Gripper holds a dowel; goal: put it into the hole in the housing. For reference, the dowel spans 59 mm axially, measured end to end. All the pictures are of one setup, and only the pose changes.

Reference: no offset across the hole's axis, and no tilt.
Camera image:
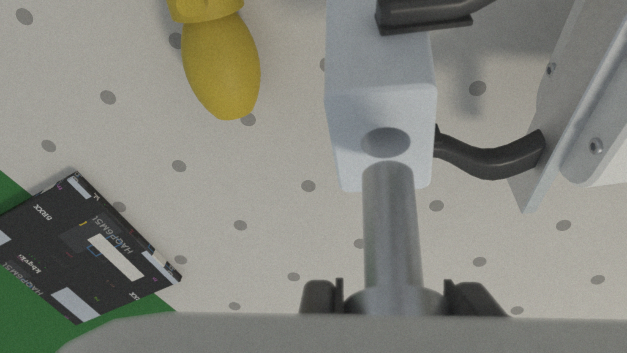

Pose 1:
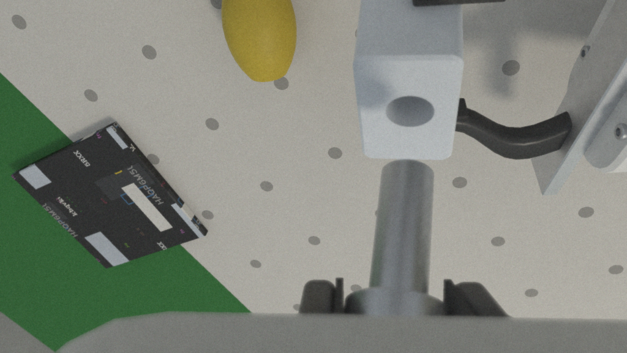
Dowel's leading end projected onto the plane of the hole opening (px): (410, 107)
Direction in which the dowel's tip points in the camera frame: [0.16, -0.84, 0.51]

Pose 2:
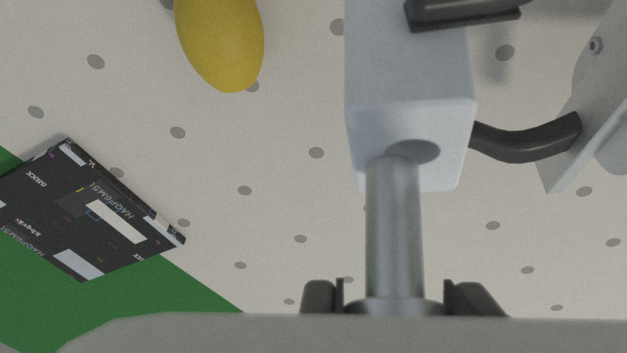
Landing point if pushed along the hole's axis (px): (391, 164)
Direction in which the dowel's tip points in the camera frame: [0.04, -0.90, 0.43]

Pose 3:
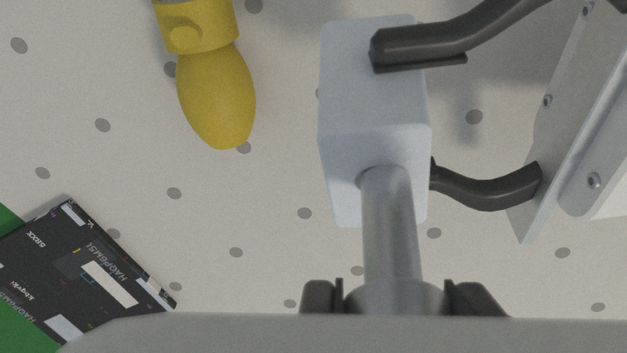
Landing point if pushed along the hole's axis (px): (385, 178)
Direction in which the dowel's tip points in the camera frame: [0.03, -0.77, 0.64]

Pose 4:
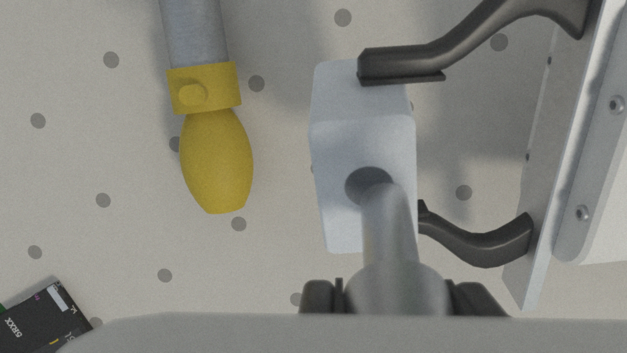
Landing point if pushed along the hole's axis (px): (384, 200)
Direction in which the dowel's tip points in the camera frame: [0.04, -0.56, 0.83]

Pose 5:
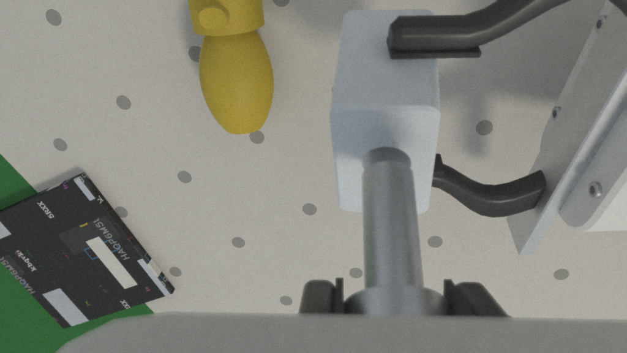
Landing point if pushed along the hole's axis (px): (388, 152)
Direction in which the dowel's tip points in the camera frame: [0.03, -0.82, 0.57]
